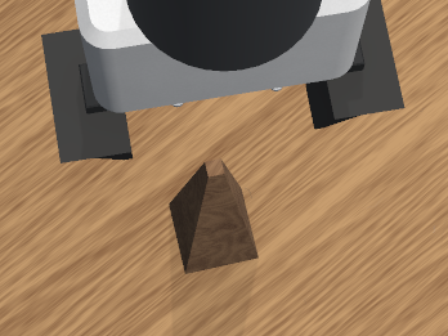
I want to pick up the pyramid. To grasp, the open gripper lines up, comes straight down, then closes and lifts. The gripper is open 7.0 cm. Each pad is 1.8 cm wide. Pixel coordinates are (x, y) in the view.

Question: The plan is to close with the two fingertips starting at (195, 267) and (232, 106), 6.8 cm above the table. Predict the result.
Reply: It's held firmly, and lifts cleanly.
